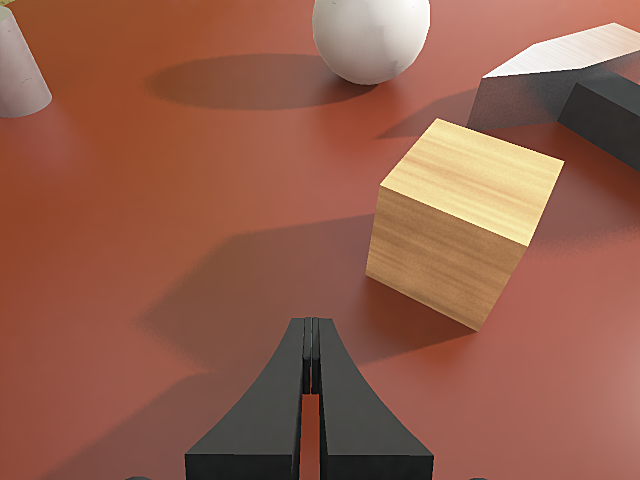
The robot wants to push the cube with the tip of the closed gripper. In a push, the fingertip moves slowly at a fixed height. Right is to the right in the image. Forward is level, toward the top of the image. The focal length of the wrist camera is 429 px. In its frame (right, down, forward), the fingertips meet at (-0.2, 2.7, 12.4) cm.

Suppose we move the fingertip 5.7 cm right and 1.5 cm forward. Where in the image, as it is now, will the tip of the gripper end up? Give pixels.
(493, 291)

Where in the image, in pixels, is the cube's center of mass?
(457, 222)

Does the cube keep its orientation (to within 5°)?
No
